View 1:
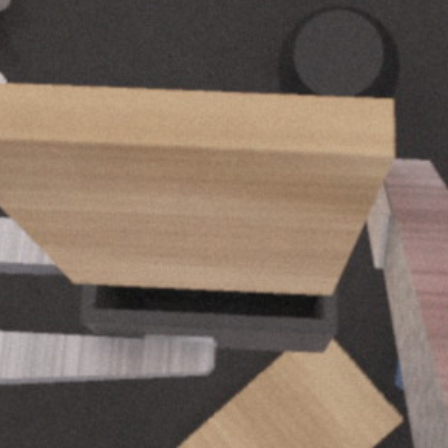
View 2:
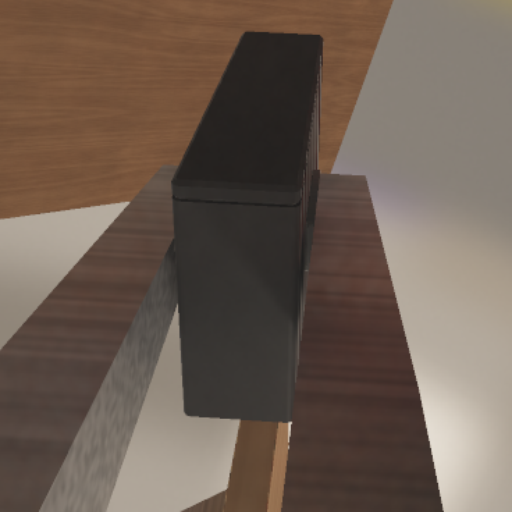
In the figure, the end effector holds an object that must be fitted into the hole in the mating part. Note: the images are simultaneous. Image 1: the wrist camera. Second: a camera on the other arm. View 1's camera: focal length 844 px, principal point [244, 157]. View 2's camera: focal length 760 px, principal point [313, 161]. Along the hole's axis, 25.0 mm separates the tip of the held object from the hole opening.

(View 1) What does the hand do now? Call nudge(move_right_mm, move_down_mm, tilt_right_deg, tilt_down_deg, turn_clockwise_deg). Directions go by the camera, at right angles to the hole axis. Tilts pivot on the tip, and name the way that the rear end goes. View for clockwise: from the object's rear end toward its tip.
nudge(0.0, -0.4, 0, 0, 0)
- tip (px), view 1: [203, 272]
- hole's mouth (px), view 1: [209, 295]
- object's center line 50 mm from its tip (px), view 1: [182, 187]
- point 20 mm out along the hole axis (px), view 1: [204, 275]
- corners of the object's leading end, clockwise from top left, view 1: [77, 249], [331, 260], [331, 295], [73, 283]
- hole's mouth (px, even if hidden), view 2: [263, 289]
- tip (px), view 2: [260, 411]
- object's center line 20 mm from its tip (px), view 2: [260, 494]
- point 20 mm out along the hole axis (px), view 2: [263, 388]
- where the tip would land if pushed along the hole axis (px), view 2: [261, 289]
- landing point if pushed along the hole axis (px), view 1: [209, 297]
